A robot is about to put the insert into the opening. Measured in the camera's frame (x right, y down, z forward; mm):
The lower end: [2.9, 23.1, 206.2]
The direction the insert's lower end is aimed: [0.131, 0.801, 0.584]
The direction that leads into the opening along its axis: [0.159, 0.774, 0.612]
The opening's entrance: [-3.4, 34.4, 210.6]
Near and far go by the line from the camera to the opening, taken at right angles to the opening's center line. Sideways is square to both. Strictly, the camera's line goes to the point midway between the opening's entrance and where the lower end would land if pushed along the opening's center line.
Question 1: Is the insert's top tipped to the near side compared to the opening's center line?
no
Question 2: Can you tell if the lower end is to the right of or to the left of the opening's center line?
right
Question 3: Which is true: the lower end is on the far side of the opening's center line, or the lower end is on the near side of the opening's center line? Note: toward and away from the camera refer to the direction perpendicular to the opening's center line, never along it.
far side
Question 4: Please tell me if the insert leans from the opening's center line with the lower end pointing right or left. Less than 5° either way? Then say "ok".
ok
